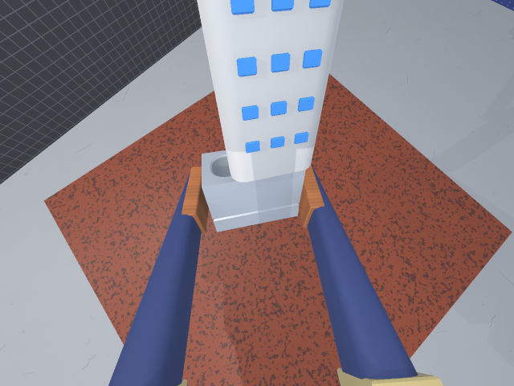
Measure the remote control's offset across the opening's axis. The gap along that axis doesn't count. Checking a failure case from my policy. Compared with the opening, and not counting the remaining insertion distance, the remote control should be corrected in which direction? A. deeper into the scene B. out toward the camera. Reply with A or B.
A
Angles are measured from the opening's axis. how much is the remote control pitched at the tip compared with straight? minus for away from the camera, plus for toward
-2°
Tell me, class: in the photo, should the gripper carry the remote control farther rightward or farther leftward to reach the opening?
It should carry it farther leftward.
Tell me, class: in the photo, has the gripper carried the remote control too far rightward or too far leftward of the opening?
It has carried it too far rightward.
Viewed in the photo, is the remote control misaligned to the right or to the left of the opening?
Right
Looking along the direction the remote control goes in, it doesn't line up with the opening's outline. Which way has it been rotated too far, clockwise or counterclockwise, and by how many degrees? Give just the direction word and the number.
counterclockwise 2
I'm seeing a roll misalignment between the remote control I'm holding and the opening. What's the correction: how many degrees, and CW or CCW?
2° CW
